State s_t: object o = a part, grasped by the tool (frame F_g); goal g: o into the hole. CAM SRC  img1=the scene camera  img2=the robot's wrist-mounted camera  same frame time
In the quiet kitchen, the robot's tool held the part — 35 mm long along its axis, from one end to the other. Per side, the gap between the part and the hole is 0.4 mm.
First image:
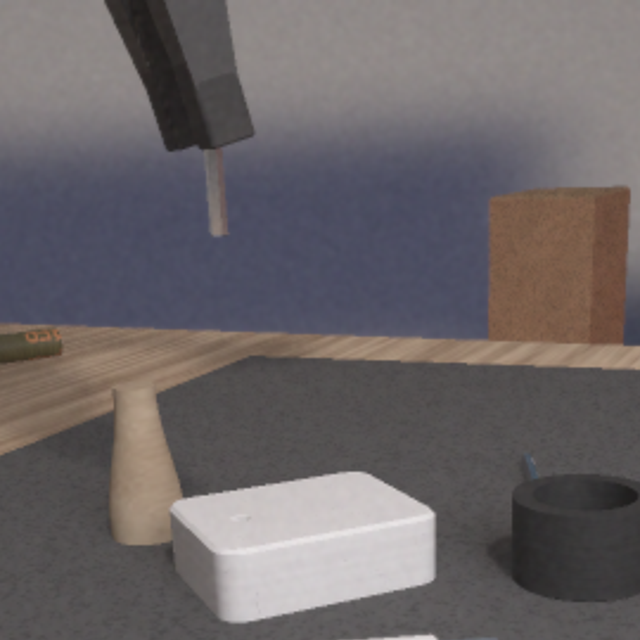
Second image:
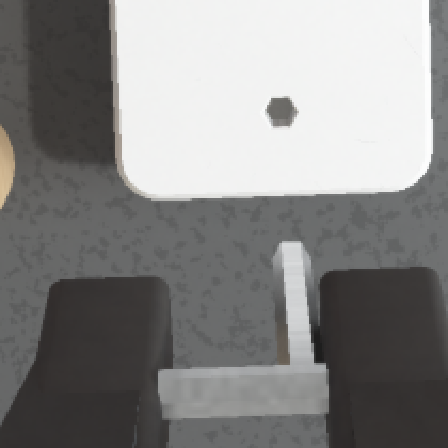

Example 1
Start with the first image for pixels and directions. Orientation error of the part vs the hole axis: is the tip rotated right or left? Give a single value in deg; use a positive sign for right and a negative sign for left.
0
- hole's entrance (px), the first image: (240, 518)
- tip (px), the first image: (219, 235)
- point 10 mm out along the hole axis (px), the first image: (237, 476)
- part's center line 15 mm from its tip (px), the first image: (213, 159)
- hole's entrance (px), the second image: (279, 112)
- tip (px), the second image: (291, 257)
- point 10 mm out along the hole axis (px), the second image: (280, 130)
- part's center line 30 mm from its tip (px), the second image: (302, 375)
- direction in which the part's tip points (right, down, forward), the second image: [-0.02, -0.09, 1.00]
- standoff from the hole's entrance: 63 mm
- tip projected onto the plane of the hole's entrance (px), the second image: (281, 111)
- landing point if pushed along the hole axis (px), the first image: (241, 518)
